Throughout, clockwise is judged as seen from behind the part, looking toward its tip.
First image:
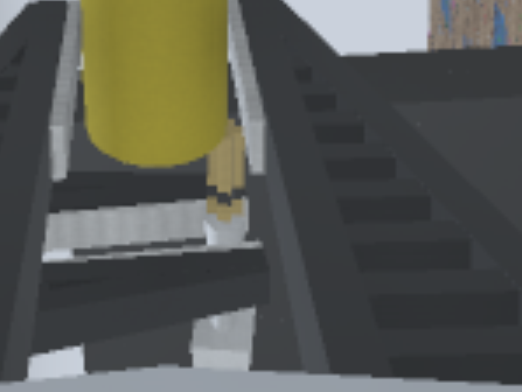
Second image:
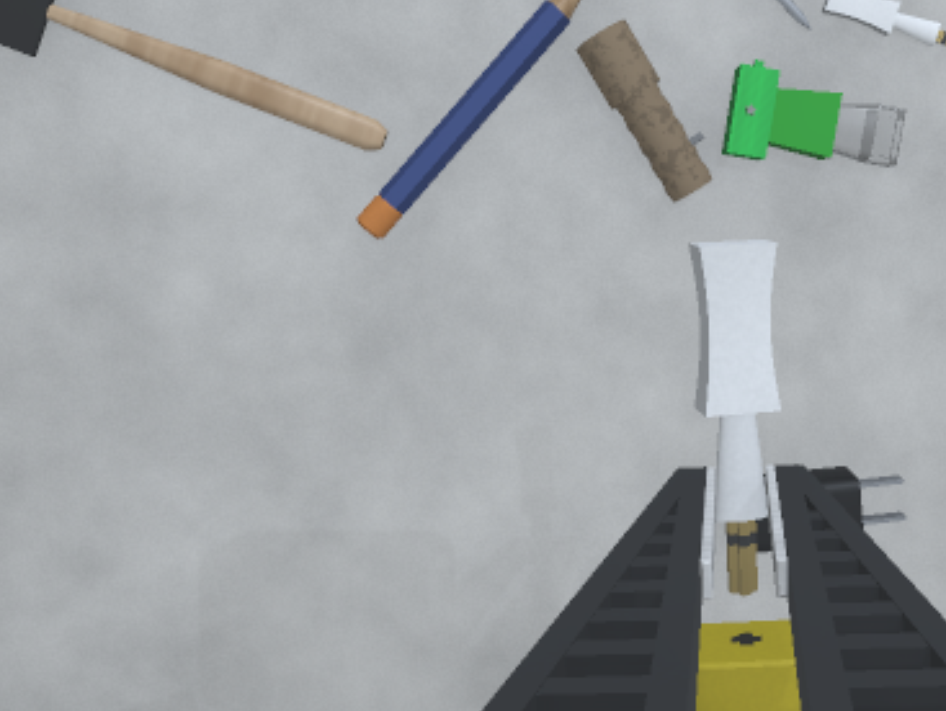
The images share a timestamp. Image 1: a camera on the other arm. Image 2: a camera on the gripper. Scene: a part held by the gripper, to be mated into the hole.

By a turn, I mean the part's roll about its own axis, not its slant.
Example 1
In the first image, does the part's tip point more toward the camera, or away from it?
Toward
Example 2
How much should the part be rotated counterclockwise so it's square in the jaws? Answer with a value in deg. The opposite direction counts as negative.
-15
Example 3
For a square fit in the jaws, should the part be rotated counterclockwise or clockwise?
Clockwise
